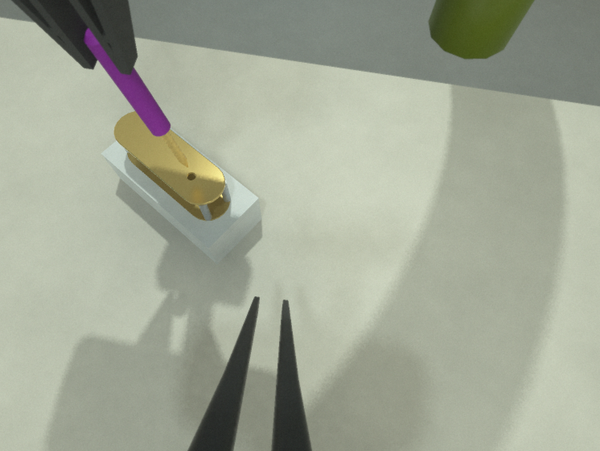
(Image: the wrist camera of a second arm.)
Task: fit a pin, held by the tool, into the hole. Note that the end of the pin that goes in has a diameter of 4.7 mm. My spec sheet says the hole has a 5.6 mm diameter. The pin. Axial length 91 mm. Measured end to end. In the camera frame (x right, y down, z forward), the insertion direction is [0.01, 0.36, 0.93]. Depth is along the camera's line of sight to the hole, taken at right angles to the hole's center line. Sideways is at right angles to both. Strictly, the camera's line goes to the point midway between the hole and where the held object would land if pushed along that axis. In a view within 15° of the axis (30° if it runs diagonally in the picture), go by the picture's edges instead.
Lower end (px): [187, 167]
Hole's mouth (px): [191, 176]
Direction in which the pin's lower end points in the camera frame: [0.17, 0.40, 0.90]
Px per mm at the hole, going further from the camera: 1.4
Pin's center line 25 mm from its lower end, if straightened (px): [176, 141]
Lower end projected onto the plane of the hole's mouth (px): [192, 176]
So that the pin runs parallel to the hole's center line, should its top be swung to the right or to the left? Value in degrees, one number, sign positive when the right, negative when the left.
7
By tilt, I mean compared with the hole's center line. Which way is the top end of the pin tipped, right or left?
It's tipped left.
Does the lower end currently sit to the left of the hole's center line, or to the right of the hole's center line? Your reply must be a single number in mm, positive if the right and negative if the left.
0.3
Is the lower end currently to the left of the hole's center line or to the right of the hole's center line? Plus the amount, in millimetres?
0.3 mm right
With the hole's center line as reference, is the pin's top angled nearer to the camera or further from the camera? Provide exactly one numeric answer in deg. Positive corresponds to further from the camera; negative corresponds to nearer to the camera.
6
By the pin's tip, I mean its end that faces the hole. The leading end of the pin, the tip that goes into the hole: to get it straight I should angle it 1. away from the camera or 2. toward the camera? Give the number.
1
